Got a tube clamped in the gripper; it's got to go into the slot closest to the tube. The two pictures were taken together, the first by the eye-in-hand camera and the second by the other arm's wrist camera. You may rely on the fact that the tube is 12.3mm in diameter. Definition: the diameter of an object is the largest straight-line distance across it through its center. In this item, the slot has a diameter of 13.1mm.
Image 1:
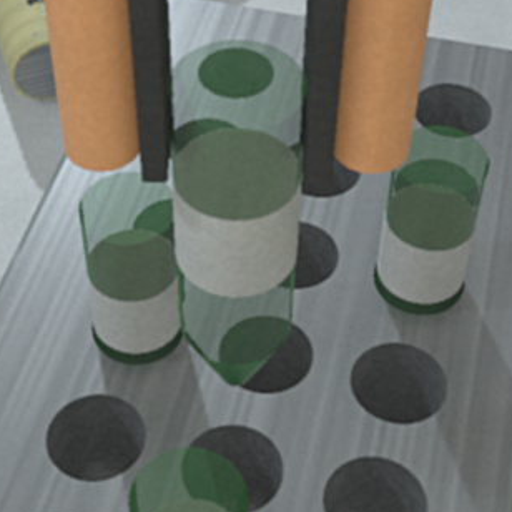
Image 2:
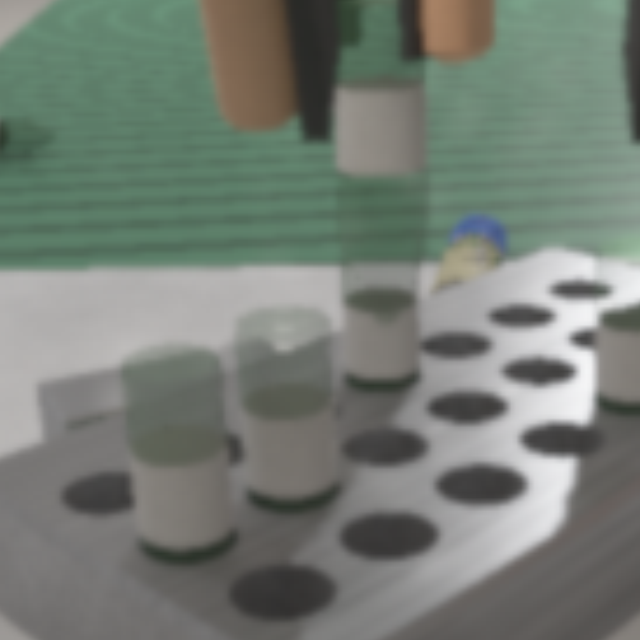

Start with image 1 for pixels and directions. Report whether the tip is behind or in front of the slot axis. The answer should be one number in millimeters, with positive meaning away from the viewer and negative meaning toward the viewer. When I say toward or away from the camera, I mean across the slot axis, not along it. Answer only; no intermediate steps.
1.0

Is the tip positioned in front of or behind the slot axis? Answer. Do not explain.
behind

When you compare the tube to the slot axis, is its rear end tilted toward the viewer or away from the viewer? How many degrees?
0 degrees

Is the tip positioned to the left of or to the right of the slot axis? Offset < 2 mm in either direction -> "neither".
neither

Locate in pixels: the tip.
(235, 375)

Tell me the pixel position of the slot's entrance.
(232, 469)

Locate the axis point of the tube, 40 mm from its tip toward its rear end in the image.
(236, 126)

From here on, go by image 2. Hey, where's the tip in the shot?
(386, 320)

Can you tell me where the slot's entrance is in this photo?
(385, 446)

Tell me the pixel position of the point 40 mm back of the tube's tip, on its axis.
(379, 38)

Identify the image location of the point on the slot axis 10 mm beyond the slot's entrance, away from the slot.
(383, 384)

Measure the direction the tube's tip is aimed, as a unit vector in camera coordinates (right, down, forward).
[0.01, 0.97, 0.23]

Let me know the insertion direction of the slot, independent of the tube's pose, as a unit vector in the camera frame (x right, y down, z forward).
[0.01, 0.97, 0.23]

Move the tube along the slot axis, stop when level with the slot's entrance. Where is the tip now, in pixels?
(390, 444)

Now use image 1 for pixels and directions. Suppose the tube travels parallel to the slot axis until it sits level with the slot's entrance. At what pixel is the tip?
(234, 461)
